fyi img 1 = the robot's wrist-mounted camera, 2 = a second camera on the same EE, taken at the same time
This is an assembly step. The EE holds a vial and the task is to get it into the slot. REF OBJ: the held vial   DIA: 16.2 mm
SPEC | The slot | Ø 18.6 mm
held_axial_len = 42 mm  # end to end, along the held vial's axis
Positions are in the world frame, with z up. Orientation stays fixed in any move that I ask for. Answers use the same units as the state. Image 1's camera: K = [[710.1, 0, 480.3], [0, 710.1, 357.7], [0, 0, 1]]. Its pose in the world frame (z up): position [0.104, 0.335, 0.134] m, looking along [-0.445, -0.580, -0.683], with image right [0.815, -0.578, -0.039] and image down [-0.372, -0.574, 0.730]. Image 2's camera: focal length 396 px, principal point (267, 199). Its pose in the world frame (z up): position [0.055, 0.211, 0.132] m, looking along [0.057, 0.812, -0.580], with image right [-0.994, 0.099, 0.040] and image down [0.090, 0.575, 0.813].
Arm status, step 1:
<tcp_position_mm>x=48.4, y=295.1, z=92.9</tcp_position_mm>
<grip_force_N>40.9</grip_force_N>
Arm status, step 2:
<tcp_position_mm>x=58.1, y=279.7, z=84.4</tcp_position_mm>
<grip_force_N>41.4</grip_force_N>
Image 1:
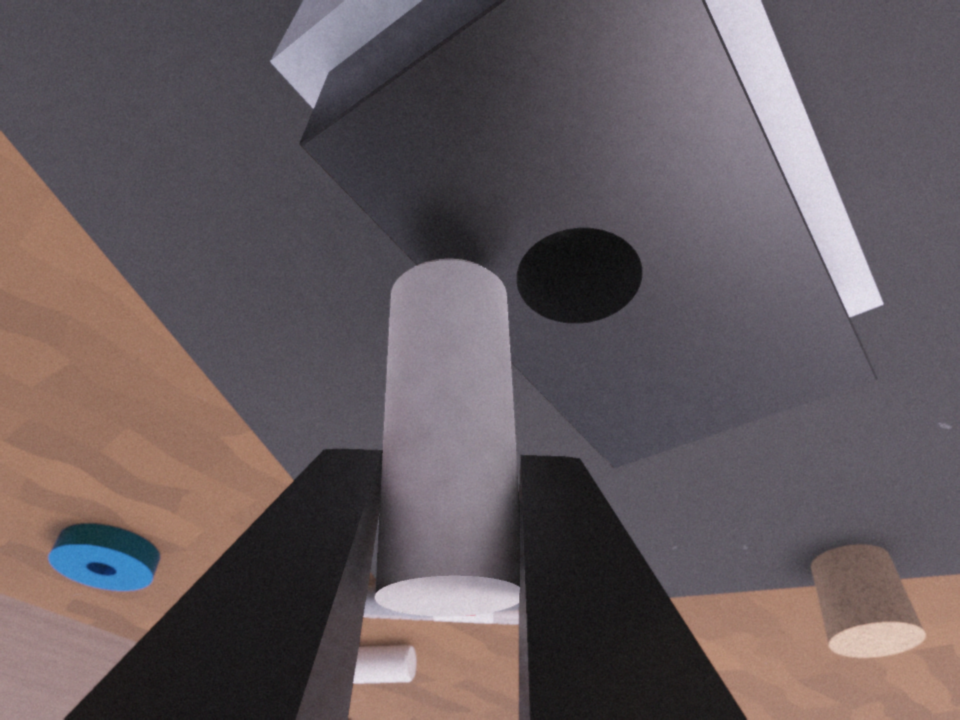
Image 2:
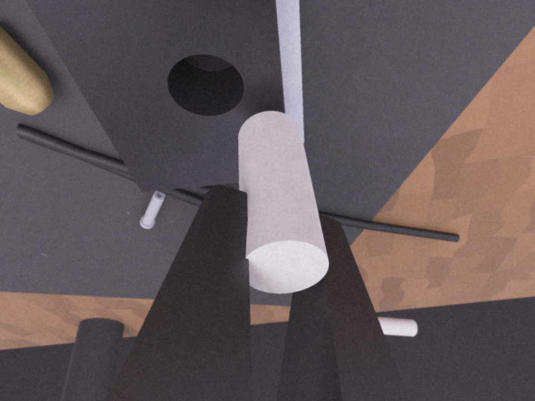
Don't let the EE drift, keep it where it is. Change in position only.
x=0.0, y=0.0, z=0.0
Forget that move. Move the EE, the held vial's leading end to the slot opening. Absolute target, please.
x=72.2, y=267.2, z=78.2
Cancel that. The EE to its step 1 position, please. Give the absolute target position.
x=48.4, y=295.1, z=92.9
